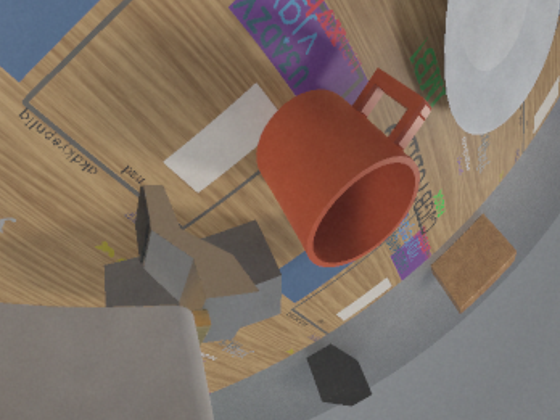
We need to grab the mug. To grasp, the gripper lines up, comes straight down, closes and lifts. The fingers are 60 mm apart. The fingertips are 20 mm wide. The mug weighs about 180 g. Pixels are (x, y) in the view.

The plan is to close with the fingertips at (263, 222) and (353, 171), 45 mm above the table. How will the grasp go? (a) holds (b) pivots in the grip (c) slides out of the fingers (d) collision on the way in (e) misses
a
